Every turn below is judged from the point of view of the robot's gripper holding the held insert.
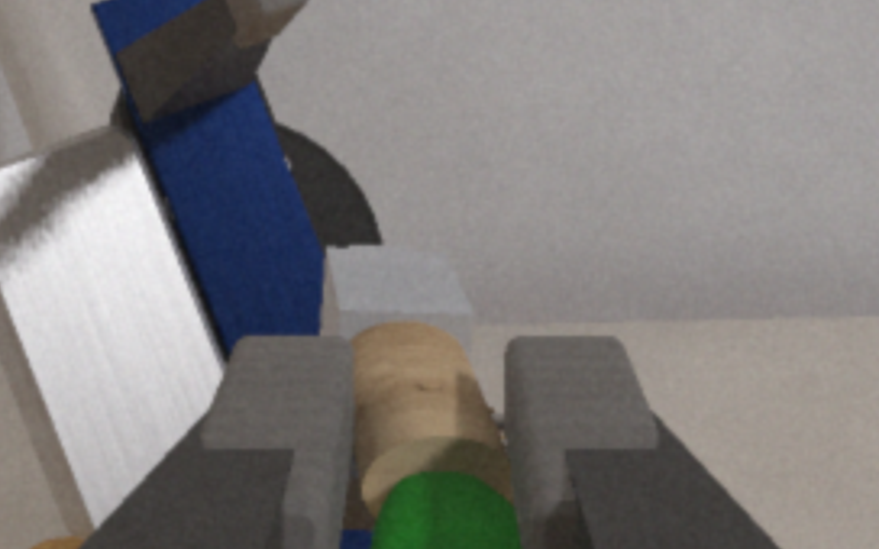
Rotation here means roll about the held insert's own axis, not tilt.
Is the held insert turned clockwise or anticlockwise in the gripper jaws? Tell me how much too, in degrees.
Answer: 4.6 degrees clockwise
